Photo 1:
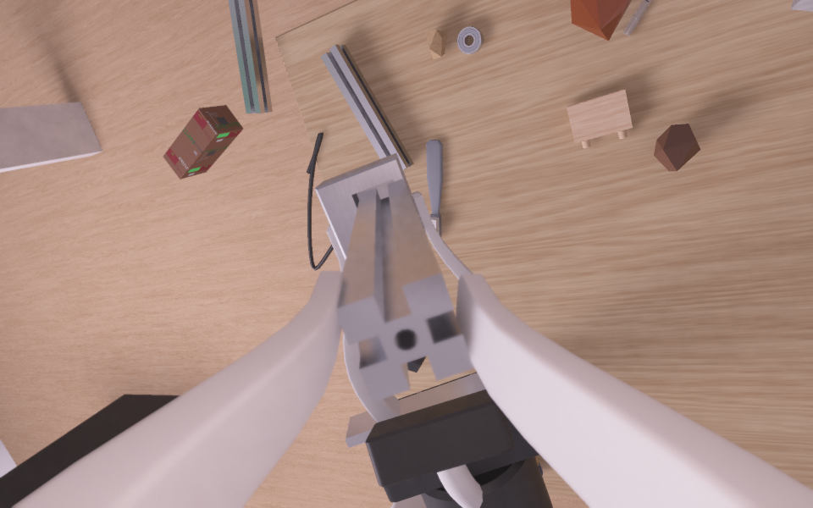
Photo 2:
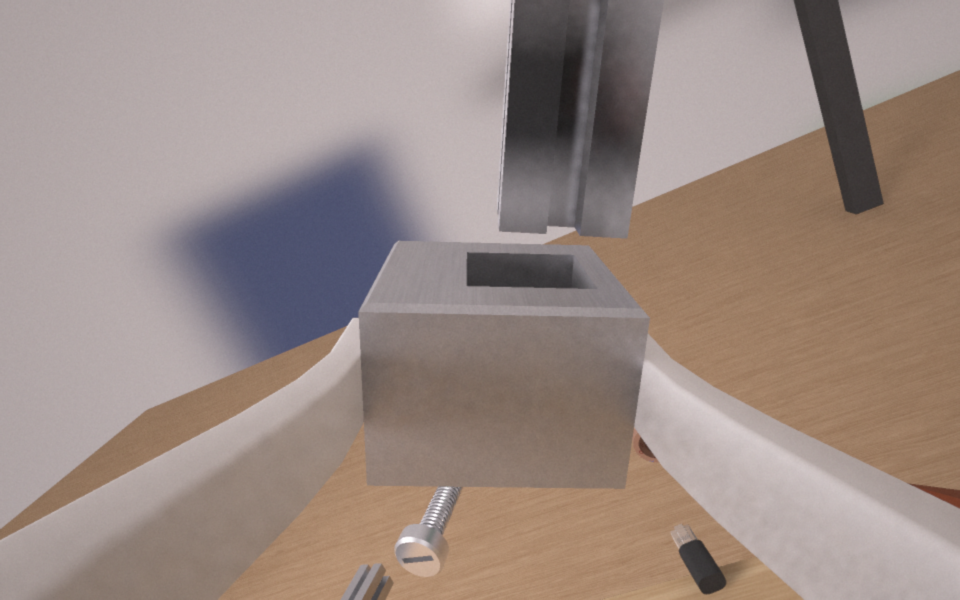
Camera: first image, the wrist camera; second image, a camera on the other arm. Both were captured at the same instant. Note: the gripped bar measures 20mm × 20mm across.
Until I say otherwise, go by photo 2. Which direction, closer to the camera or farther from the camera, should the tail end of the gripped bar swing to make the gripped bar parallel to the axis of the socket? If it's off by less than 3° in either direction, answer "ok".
ok
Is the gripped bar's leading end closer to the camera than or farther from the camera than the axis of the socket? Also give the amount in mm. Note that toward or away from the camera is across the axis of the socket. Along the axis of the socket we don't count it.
Farther, 1.0 mm
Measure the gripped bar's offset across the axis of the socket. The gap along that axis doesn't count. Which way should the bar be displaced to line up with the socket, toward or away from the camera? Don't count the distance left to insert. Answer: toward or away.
toward
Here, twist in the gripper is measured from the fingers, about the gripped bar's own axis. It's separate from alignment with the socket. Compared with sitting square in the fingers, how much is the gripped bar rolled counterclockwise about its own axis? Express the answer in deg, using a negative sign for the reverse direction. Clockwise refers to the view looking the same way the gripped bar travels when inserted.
21
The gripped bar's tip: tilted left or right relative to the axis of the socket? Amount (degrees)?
Left, 1°
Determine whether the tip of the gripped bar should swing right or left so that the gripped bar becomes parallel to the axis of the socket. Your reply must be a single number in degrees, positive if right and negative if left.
1
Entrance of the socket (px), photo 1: [380, 207]
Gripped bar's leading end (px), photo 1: [389, 206]
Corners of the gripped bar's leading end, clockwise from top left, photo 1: [360, 193], [402, 178], [416, 219], [376, 233]
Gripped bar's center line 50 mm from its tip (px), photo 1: [392, 232]
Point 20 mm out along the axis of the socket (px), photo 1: [379, 215]
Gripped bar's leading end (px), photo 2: [555, 220]
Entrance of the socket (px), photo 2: [525, 268]
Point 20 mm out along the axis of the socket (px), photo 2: [532, 152]
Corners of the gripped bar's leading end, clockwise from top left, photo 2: [496, 206], [601, 212], [627, 238], [498, 231]
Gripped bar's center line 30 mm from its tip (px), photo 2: [575, 27]
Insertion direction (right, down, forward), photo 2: [-0.03, 0.94, 0.34]
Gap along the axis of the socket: 8.6 mm
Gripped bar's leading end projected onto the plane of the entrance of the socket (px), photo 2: [551, 268]
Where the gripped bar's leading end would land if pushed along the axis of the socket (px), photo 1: [389, 203]
